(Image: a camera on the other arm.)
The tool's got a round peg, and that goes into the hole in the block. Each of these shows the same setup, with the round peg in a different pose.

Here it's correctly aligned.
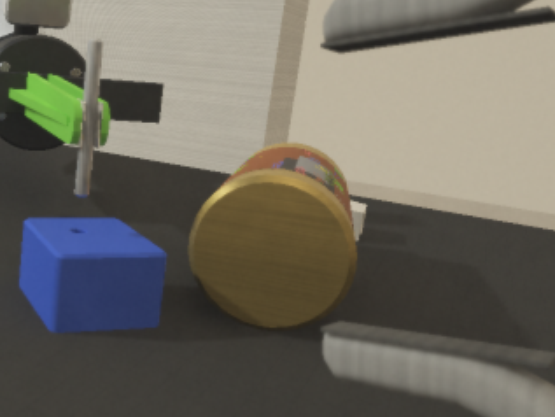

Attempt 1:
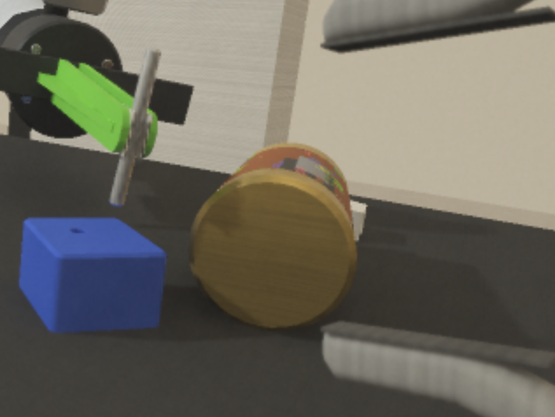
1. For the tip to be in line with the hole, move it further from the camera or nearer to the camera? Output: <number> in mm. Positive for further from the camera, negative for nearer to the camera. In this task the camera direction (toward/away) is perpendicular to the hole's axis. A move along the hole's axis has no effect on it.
+4

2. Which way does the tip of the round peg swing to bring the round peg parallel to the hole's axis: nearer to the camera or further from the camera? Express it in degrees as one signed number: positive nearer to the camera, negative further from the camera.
+3

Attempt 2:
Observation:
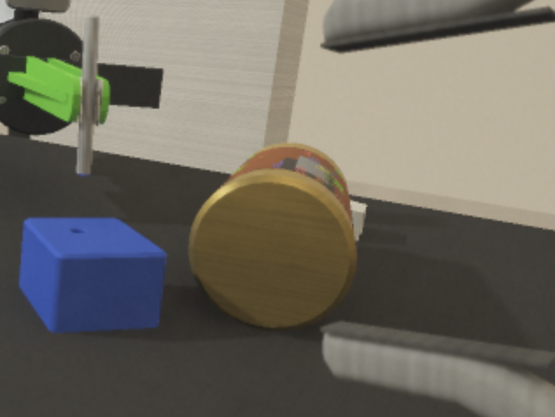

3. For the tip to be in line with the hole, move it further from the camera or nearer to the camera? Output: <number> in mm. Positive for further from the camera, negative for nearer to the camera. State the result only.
0

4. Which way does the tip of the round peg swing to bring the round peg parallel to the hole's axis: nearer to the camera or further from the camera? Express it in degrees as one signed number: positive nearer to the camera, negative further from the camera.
-1

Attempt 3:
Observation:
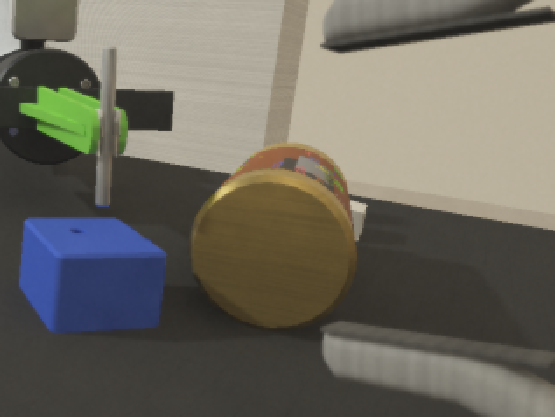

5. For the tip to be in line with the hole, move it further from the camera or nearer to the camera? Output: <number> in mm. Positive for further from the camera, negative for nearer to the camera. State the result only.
+3

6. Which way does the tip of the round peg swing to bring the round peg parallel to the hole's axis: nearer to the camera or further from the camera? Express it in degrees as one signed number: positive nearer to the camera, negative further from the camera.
-1

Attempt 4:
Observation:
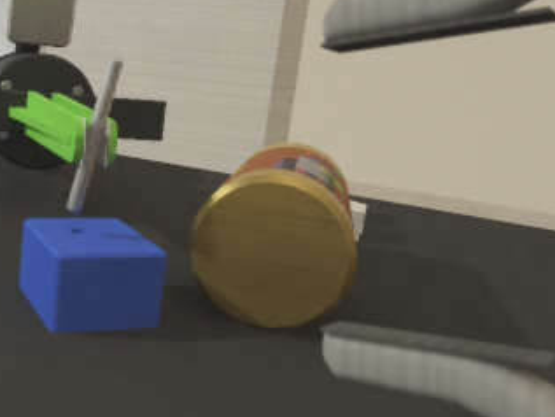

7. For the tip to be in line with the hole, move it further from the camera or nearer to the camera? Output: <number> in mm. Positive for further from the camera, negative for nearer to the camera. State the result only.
+3

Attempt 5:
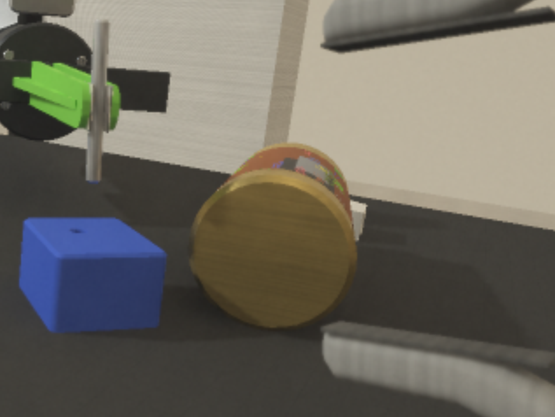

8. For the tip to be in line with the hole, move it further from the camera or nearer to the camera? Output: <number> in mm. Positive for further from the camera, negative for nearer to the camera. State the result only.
+4

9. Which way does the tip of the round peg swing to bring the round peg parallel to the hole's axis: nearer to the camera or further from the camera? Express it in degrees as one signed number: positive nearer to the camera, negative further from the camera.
0

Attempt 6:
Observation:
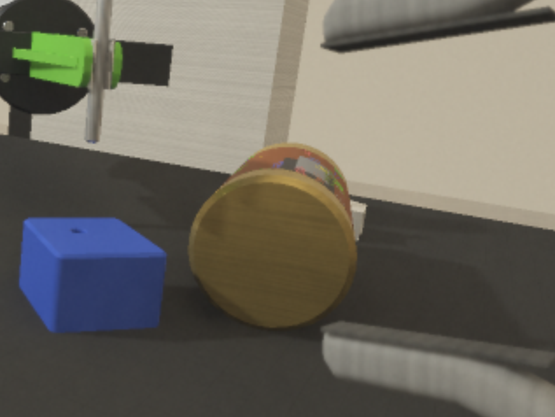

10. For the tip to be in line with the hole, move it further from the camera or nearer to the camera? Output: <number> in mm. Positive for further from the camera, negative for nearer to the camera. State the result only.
+7

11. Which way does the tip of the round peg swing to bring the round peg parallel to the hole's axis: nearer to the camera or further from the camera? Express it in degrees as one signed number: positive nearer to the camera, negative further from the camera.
0

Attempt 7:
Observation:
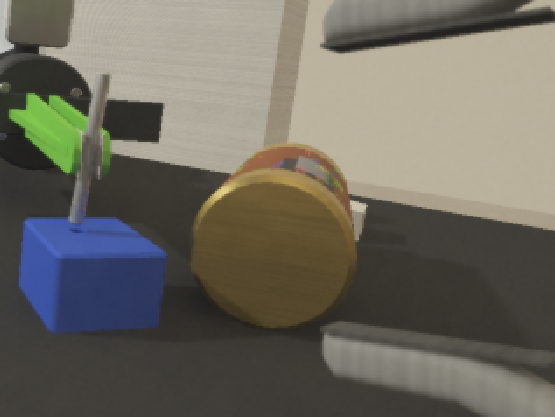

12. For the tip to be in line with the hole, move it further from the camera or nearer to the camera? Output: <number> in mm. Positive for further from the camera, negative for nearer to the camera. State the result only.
0

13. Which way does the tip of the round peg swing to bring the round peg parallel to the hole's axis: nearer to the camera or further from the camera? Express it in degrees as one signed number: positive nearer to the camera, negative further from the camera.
+1
